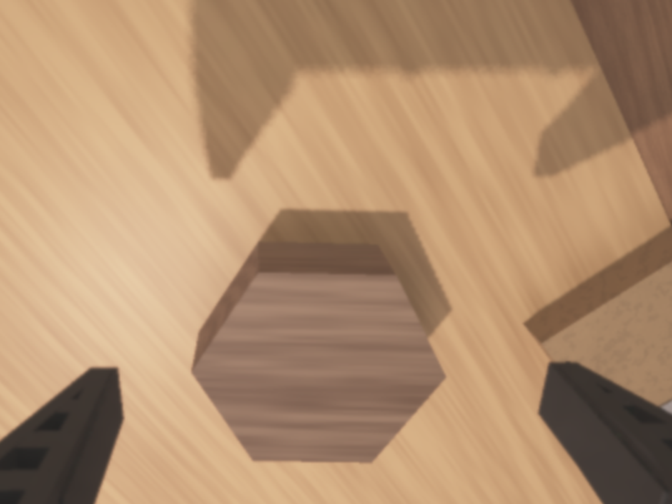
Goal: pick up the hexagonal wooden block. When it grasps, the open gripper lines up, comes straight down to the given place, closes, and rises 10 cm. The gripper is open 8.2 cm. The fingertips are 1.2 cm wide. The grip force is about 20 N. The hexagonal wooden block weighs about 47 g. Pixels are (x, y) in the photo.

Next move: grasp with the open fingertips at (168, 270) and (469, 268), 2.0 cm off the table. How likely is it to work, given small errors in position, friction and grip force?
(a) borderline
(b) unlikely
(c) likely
a
